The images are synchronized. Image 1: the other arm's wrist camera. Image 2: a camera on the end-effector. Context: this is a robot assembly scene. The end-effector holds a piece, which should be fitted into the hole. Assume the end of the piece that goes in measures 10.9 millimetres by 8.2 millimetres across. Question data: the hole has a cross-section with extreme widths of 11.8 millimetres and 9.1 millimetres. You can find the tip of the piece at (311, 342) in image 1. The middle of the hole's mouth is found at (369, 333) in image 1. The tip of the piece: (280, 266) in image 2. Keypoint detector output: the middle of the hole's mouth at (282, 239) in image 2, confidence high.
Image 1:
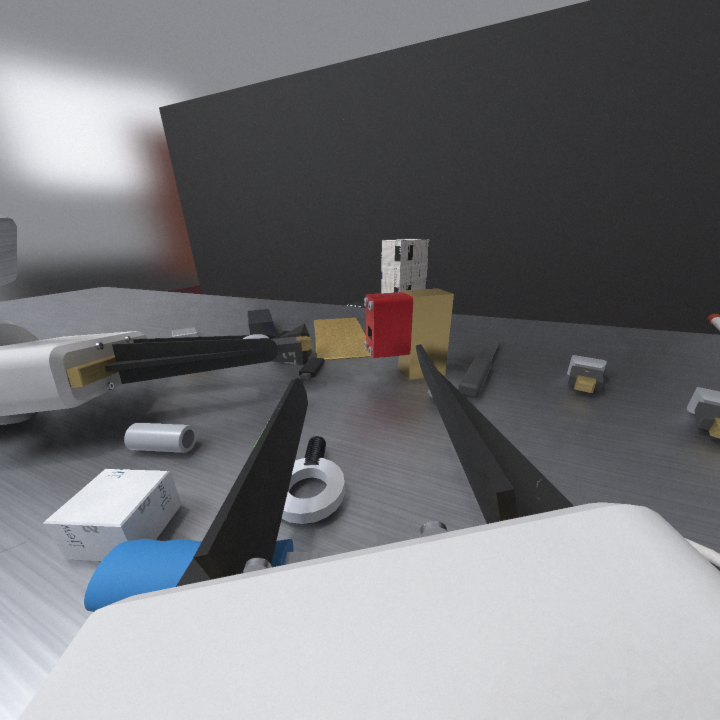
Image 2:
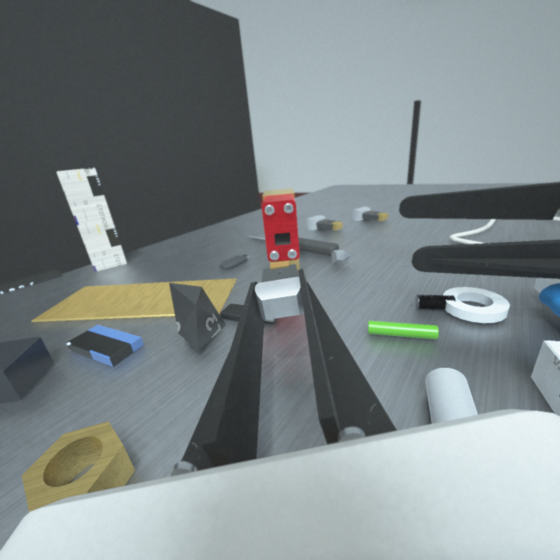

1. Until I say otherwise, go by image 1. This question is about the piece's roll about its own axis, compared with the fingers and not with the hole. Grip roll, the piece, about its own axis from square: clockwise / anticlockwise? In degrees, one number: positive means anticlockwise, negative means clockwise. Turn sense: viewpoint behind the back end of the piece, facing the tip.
-7.0
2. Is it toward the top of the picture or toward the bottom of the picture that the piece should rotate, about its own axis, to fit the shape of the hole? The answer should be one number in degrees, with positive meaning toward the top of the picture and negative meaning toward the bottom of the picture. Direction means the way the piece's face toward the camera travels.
-4.4
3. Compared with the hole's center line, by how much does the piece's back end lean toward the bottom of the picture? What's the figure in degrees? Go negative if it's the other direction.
0.0
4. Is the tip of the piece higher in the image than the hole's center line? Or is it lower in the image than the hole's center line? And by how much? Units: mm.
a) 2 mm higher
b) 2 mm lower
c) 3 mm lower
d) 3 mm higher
c
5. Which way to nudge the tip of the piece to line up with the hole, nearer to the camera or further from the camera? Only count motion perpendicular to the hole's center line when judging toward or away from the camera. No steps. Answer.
nearer
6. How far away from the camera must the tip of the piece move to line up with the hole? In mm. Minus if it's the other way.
-3
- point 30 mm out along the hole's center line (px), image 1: (331, 336)
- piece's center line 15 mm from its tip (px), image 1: (290, 344)
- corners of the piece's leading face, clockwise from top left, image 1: (310, 337), (311, 340), (311, 348), (311, 345)
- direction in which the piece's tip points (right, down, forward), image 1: [0.97, -0.11, 0.20]
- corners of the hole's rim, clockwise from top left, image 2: (274, 233), (289, 232), (290, 244), (275, 245)
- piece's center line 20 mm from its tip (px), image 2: (280, 280)
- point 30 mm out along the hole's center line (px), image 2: (282, 252)
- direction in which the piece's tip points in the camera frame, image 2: [-0.01, -0.42, 0.91]
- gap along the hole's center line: 45 mm
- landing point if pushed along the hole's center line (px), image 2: (280, 244)
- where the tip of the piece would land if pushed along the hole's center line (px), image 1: (369, 337)
